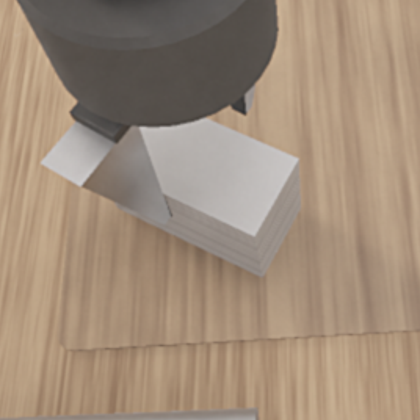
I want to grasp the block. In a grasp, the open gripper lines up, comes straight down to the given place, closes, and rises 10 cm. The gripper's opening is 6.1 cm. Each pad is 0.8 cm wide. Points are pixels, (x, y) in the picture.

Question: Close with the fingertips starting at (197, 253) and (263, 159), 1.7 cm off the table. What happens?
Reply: It's held firmly, and lifts cleanly.
